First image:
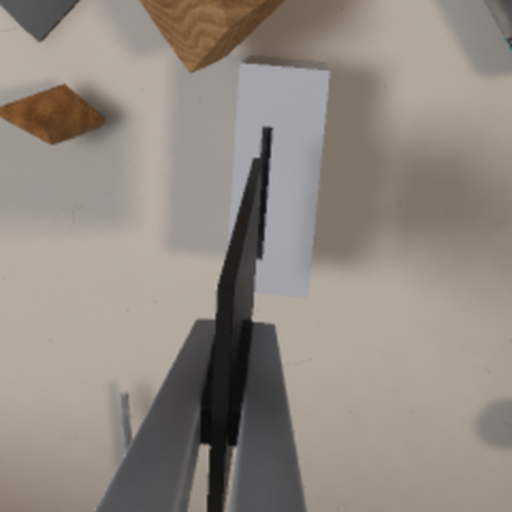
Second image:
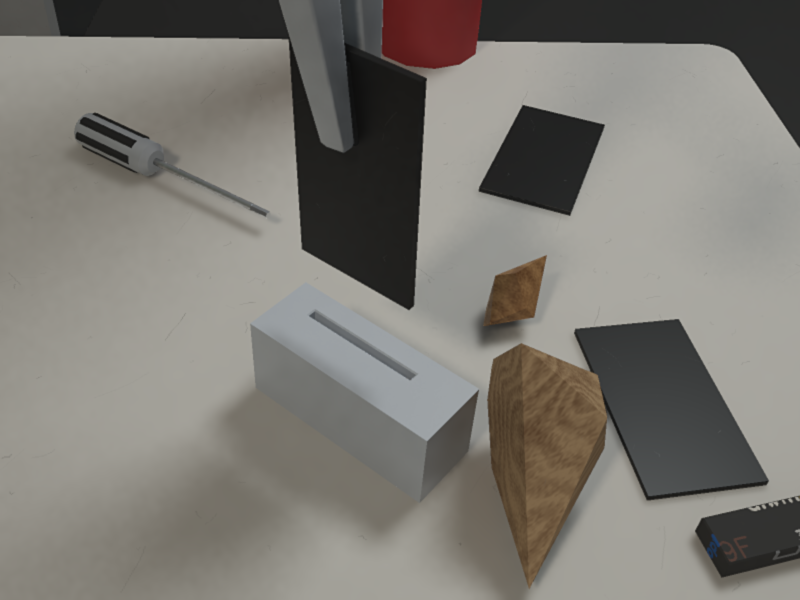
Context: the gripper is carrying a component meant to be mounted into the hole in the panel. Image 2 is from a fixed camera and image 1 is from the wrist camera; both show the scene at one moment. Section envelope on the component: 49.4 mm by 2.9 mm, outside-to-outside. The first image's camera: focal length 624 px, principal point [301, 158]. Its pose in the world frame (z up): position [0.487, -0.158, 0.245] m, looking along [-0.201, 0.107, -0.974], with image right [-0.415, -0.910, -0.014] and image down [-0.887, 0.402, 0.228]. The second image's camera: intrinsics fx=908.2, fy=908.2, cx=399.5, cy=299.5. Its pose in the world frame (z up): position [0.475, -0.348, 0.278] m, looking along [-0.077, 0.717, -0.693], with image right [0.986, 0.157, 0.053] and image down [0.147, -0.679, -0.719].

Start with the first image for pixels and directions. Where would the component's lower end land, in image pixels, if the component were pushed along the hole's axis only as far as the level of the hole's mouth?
[261, 204]

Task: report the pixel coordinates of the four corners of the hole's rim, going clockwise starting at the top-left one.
[262, 126], [272, 127], [262, 260], [252, 259]

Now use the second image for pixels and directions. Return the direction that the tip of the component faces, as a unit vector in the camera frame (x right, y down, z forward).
[-0.03, 0.71, 0.70]

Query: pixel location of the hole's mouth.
[360, 343]

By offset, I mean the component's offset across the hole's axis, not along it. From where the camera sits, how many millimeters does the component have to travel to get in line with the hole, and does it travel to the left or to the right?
2 mm, to the right

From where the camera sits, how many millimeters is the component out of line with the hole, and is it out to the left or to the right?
2 mm, to the left

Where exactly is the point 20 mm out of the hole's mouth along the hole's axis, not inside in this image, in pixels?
[362, 305]

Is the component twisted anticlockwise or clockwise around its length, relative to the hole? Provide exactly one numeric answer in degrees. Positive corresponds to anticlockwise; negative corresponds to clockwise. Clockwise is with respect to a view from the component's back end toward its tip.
0.6

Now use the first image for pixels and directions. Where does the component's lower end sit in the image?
[253, 234]

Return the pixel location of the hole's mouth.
[262, 195]

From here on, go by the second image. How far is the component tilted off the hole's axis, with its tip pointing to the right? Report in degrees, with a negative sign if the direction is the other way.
1.4

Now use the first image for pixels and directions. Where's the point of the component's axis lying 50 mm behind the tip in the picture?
[239, 311]

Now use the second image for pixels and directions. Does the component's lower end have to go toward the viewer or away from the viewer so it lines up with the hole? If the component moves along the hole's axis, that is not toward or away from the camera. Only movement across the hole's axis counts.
Toward

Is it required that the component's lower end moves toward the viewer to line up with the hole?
Yes

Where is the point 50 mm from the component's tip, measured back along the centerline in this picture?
[355, 161]

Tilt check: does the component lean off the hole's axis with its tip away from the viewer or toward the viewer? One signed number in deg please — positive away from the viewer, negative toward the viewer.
0.5

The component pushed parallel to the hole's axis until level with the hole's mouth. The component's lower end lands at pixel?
[354, 339]

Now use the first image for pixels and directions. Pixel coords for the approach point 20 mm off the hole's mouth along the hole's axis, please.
[257, 212]

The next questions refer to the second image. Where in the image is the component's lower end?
[356, 277]

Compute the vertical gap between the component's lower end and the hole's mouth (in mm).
32 mm
